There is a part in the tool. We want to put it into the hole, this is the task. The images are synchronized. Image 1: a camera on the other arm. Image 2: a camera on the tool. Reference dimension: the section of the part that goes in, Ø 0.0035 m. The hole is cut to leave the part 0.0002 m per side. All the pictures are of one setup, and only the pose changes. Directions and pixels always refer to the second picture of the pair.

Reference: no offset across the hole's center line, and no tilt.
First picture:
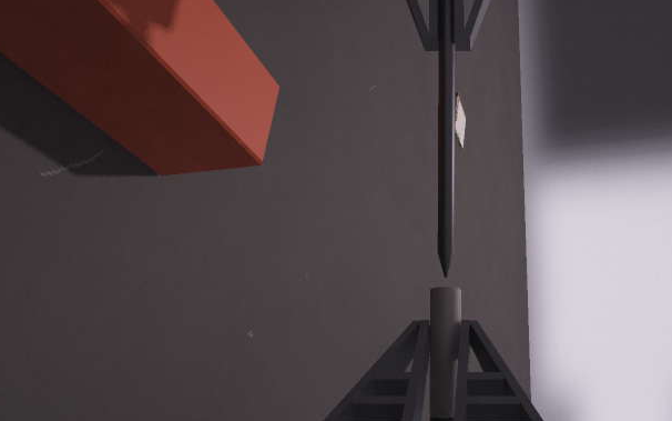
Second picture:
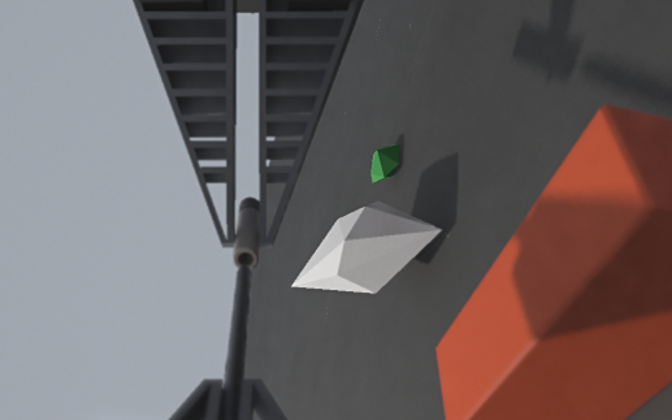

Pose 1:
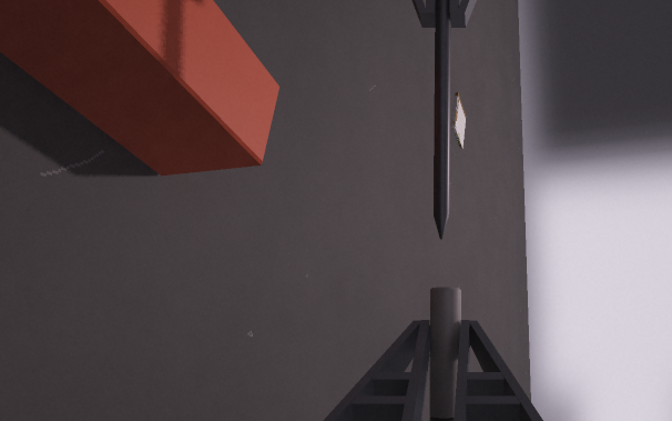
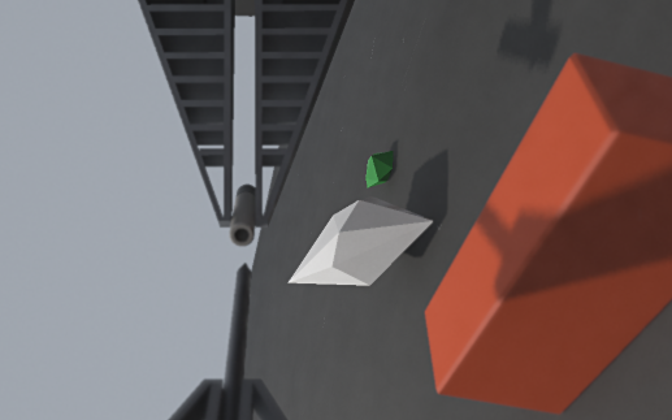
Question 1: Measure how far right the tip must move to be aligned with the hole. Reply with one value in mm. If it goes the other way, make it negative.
-2
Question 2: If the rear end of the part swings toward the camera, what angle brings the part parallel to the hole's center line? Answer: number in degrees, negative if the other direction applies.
3
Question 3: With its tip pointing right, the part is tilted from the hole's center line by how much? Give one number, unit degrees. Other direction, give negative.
0
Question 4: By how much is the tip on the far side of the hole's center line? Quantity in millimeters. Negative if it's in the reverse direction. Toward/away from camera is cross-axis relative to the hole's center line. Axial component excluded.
3
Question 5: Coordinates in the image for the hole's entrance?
[241, 235]
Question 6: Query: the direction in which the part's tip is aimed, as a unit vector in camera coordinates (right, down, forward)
[0.00, -0.53, 0.84]

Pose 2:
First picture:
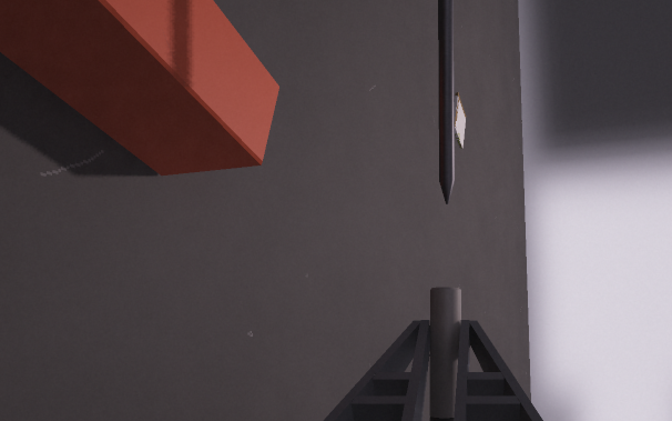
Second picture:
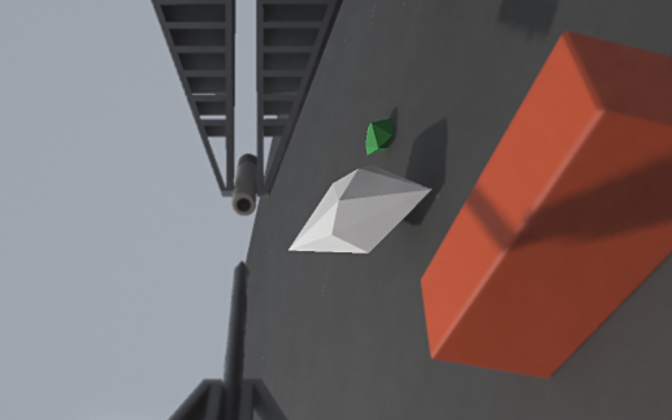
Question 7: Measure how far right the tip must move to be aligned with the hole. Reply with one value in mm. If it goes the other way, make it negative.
-1
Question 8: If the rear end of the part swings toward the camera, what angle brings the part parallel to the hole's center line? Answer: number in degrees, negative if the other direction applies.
1
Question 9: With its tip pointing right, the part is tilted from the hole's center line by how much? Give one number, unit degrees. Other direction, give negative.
-1
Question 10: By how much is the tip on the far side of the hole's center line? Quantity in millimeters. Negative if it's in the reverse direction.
7
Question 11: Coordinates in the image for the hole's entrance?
[243, 205]
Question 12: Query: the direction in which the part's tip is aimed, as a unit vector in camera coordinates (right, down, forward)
[-0.01, -0.54, 0.84]

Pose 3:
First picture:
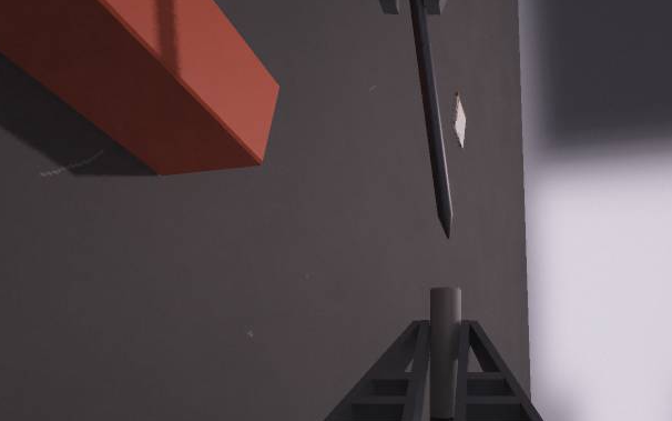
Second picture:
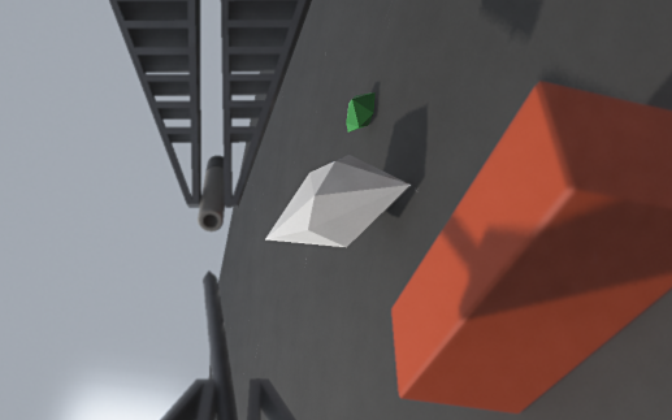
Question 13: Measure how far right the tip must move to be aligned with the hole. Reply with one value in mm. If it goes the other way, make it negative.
-1
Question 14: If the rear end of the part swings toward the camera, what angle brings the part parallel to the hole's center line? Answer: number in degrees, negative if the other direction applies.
-9
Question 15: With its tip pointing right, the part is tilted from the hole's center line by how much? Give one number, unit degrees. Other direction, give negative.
-6
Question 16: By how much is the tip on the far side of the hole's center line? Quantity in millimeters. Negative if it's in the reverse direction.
7
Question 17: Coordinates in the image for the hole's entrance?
[210, 221]
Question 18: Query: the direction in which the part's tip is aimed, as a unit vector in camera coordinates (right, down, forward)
[-0.14, -0.50, 0.86]

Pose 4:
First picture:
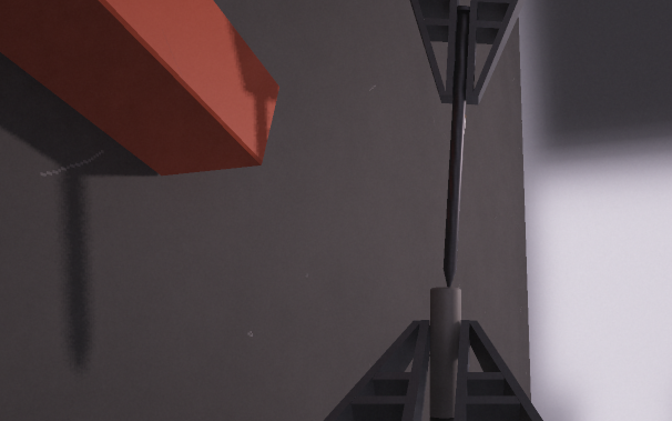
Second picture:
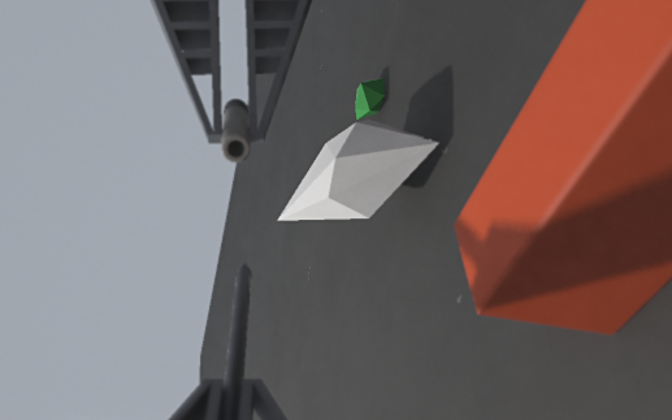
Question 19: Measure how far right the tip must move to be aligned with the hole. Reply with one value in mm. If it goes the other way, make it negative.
-2
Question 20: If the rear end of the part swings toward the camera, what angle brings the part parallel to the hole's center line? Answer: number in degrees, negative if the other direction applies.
0
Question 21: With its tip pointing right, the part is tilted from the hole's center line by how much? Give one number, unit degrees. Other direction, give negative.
3
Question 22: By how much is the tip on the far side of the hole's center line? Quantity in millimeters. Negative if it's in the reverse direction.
27
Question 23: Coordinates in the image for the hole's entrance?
[235, 149]
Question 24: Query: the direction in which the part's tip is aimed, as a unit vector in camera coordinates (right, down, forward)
[0.00, -0.53, 0.84]

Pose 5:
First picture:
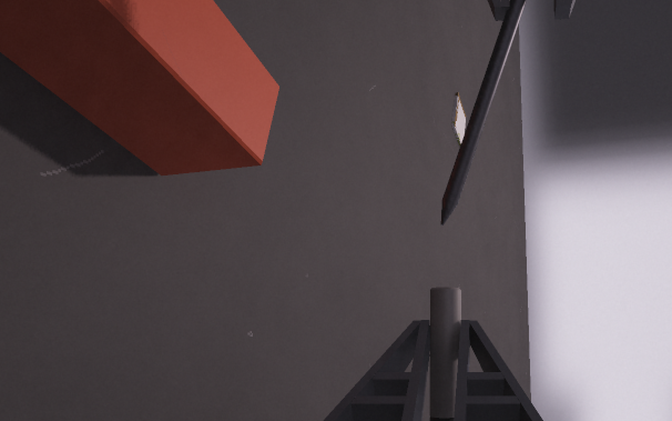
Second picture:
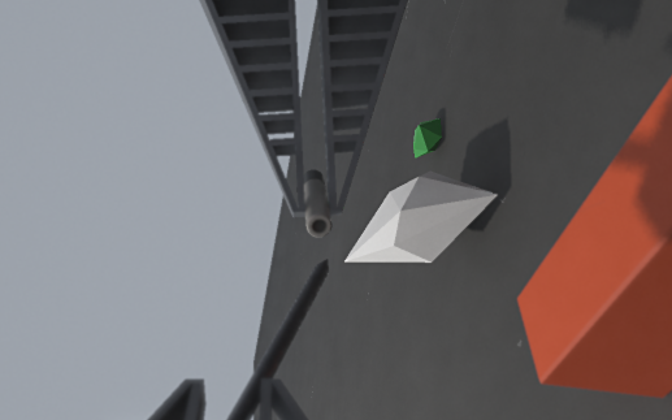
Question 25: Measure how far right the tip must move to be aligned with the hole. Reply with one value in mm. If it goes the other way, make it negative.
-1
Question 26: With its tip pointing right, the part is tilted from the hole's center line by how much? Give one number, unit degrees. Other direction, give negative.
18
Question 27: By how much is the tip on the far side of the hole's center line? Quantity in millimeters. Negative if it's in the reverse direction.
3
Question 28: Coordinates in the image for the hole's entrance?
[319, 226]
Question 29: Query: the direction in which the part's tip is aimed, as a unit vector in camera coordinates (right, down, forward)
[0.31, -0.54, 0.78]
